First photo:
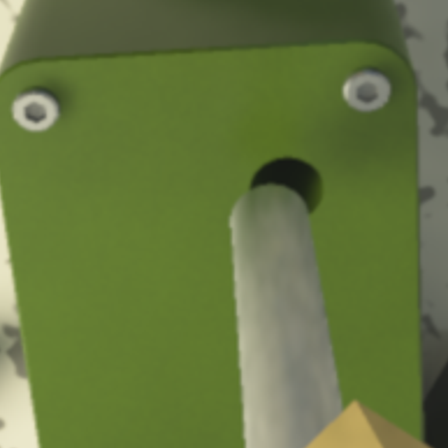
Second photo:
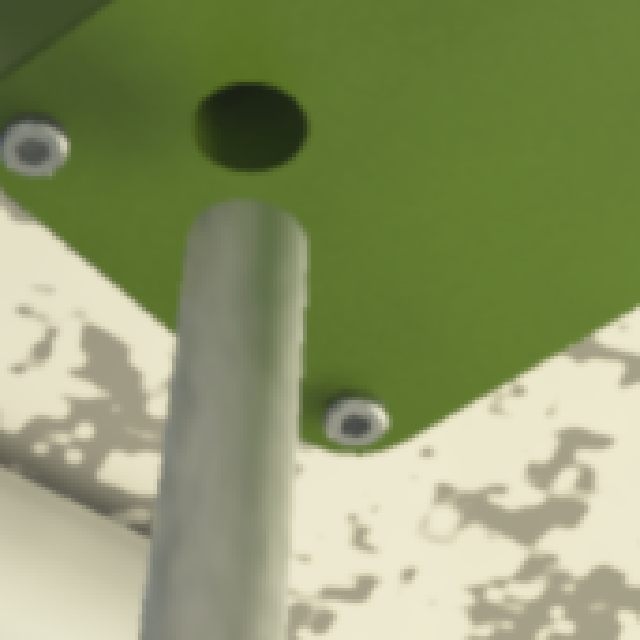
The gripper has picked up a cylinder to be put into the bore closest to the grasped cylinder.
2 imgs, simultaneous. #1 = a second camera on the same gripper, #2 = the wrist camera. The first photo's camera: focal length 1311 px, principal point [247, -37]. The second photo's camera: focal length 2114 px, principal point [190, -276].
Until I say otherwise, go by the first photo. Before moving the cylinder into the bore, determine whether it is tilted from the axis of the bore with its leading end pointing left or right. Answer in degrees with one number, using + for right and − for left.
-2
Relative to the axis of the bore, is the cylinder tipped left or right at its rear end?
right
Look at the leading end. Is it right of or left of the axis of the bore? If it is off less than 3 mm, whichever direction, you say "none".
none
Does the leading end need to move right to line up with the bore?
yes
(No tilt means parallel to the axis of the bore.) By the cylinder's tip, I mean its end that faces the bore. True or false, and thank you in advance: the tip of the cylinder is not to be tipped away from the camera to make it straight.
True
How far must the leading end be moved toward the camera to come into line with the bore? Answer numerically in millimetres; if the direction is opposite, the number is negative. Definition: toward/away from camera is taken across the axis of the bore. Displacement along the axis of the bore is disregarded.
-1.9
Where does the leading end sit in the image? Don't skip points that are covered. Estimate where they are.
[269, 219]
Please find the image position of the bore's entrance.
[286, 189]
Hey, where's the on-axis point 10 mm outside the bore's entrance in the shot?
[290, 241]
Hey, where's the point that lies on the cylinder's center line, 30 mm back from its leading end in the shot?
[292, 408]
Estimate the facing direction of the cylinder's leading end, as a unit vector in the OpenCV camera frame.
[-0.05, -0.33, 0.94]
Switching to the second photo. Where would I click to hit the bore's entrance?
[249, 128]
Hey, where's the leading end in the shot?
[247, 245]
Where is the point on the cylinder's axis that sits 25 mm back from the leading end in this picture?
[219, 558]
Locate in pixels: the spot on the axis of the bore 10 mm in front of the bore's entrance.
[249, 229]
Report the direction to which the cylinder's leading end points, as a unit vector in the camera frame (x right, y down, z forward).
[0.09, -0.49, 0.87]
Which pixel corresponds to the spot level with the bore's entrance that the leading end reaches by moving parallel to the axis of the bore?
[247, 158]
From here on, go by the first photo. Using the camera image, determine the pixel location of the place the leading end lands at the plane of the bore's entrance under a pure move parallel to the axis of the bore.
[267, 175]
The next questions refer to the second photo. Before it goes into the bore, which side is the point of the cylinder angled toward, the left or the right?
It's angled toward the right.
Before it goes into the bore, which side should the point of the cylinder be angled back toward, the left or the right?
It should be angled back toward the left.
